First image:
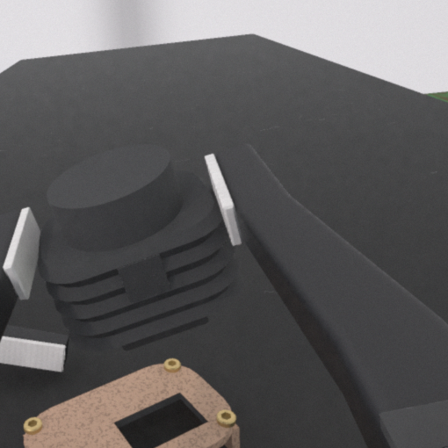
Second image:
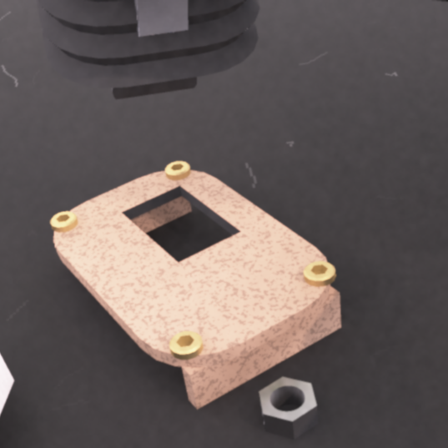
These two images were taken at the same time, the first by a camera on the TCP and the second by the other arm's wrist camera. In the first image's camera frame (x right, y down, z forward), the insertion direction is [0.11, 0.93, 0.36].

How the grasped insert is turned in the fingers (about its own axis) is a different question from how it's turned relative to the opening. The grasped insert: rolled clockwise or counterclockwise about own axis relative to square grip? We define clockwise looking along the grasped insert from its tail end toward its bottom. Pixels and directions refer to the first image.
counterclockwise

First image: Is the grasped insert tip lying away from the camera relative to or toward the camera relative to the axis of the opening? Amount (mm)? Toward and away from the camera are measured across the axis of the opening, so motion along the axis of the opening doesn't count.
away, 0.9 mm

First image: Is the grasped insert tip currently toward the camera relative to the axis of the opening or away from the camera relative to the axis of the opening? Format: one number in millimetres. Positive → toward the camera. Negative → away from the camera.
-0.9

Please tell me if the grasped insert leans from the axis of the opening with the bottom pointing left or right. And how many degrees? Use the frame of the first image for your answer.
right, 12°

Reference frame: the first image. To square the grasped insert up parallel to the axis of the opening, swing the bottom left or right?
left

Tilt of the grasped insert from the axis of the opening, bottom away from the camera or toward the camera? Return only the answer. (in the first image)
away

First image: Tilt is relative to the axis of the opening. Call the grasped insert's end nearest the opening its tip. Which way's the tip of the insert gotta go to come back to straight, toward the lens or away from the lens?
Toward

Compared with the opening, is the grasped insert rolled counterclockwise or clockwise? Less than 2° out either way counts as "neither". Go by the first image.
clockwise

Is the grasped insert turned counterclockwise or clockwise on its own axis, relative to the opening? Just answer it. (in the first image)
clockwise
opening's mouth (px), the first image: x=160, y=422
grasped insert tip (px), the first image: x=160, y=320
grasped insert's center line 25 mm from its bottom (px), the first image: x=136, y=254
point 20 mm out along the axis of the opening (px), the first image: x=155, y=372
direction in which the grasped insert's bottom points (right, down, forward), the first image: [0.32, 0.84, 0.44]
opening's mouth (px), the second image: x=179, y=221
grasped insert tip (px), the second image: x=143, y=56
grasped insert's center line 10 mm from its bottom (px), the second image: x=140, y=10
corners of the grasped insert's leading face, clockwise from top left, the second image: x=97, y=27, x=168, y=17, x=194, y=88, x=115, y=99
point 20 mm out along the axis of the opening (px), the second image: x=164, y=142
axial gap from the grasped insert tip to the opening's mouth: 37.9 mm
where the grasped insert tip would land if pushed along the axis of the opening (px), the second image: x=174, y=215
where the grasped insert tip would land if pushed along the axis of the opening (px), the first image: x=169, y=419
